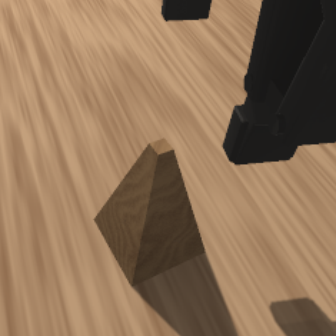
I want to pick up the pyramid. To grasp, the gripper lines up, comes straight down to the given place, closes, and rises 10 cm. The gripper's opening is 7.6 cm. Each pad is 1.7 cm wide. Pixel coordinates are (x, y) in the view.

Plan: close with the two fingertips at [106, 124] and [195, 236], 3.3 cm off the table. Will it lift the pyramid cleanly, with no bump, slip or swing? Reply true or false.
true
